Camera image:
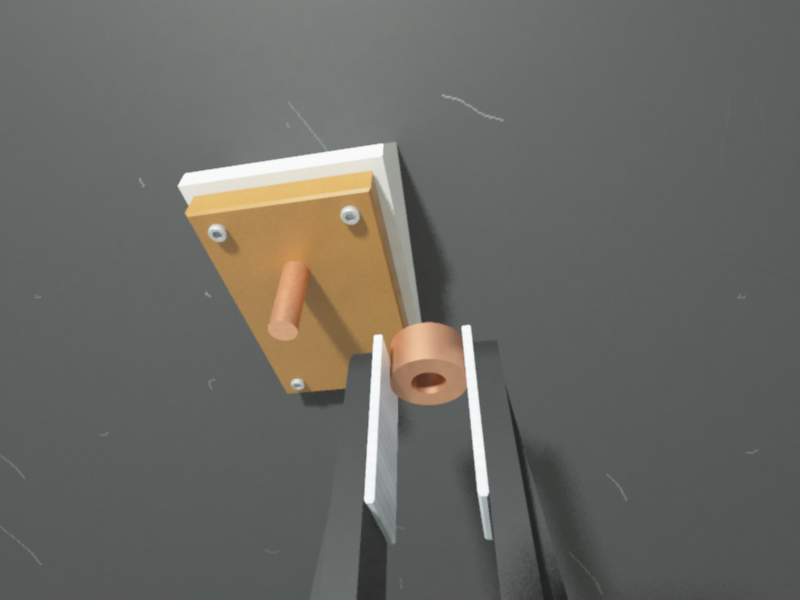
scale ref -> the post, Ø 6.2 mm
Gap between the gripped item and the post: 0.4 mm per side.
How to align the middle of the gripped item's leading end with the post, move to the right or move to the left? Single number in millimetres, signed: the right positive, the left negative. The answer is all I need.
-30.4
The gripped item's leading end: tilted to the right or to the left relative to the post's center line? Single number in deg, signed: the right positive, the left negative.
0
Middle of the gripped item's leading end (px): (427, 346)
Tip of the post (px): (282, 330)
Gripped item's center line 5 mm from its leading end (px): (428, 365)
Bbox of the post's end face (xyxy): [268, 320, 297, 340]
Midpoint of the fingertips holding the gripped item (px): (427, 358)
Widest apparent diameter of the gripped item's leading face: 74 px
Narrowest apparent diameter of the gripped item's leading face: 47 px
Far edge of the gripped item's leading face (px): (422, 368)
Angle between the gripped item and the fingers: 0°
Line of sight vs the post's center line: 50°
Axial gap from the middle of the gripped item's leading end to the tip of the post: 2.6 mm
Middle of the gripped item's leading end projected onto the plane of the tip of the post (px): (427, 337)
